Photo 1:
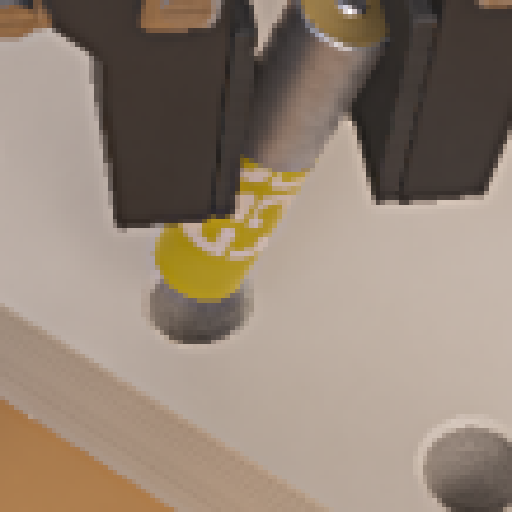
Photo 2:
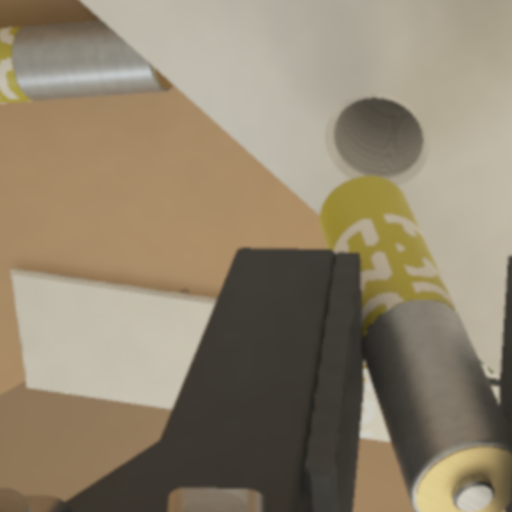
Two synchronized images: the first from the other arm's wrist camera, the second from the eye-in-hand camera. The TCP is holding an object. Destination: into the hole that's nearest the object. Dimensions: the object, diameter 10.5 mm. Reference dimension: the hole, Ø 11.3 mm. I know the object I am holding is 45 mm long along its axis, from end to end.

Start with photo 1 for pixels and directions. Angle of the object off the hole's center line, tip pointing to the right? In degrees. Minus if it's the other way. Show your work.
Tip at (197, 263)
30 mm back along its center line: (294, 96)
If it were straight, that would be at (188, 94)
The difference has a component of 106.2 px to the right
At about 10.05 px/mm, that's 106.2 / 10.05 = 10.6 mm
Its back end leans asin(10.6 / 30) = 21° that way, so its tip points to the left
Answer: -21

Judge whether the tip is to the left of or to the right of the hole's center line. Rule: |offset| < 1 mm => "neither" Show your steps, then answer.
Tip at (197, 263), hole at (197, 299)
Gap along the axis ≈ 11.9 mm
Pushed straight in, it lands at (201, 320)
Its miss has a component of 2.6 px to the right
Scale that way ≈ 8.69 px/mm
Offset = 2.6 / 8.69 = 0.3 mm
Answer: neither

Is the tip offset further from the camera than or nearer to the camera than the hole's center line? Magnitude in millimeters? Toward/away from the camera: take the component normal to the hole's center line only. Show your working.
Photo 1: tip at (197, 263), hole at (197, 299)
Photo 2: tip at (363, 212), hole at (377, 142)
Let g be the gap along the axis, d the offset away from photo 1's camera, and s the offset to the right in photo 1
s ≈ 0.3 mm
In photo 1 it looks 4.1 mm out along the axis: 0.55 g + 0.84 d = 4.1
In photo 2 it looks 8.3 mm out along the axis: 0.5 g - 0.86 d - 0.14 s = 8.3
Solving: g = 11.8 mm, d = -2.8 mm
Answer: nearer, 2.8 mm

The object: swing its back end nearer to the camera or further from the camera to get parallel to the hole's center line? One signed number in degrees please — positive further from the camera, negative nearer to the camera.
-1
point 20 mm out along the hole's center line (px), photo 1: (191, 199)
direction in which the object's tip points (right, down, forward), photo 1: [-0.37, 0.58, 0.72]
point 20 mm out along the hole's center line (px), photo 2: (351, 229)
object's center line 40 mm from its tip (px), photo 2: (457, 455)
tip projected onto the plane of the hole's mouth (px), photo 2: (377, 162)
